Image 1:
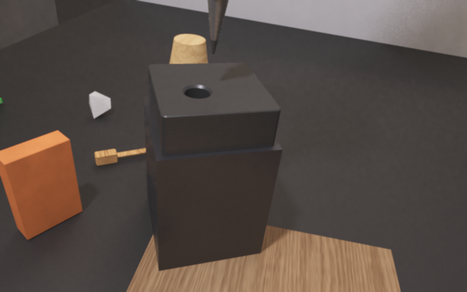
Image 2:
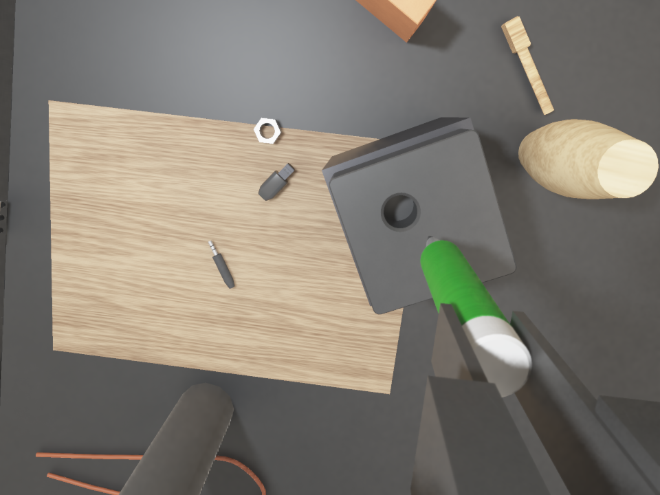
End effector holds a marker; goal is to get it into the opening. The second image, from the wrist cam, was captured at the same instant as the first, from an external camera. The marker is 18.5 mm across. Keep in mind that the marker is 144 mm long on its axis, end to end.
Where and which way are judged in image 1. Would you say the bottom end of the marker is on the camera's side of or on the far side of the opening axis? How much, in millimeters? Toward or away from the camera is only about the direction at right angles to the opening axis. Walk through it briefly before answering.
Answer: Leading end at (213, 53), opening at (197, 91)
Gap along the axis ≈ 25.3 mm
Pushed straight in, it lands at (210, 85)
Its miss has a component of 7.4 px away from the camera
Scale that way ≈ 0.59 px/mm
Offset = 7.4 / 0.59 = 12.5 mm
Answer: Far side, 12.5 mm
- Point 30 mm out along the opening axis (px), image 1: (199, 52)
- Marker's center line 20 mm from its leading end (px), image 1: (215, 26)
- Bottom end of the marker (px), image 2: (429, 237)
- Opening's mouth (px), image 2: (400, 212)
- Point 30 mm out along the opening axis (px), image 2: (404, 222)
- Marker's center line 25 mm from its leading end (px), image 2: (436, 249)
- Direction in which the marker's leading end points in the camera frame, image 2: [0.06, -0.26, 0.96]
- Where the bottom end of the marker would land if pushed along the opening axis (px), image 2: (424, 227)
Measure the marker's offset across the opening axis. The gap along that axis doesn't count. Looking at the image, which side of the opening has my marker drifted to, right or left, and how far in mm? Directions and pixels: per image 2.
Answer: Right, 13.5 mm
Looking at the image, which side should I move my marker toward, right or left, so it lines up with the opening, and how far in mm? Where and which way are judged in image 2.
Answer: Left, 13.5 mm
